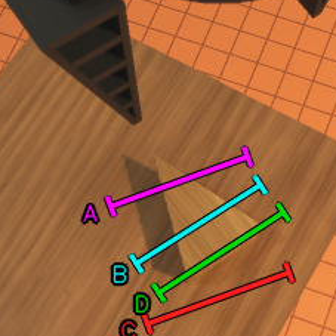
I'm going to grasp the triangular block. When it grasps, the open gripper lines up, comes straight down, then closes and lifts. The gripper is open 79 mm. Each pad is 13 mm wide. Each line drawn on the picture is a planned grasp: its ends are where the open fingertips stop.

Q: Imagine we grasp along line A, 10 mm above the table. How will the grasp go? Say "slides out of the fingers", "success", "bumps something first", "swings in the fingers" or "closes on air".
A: success
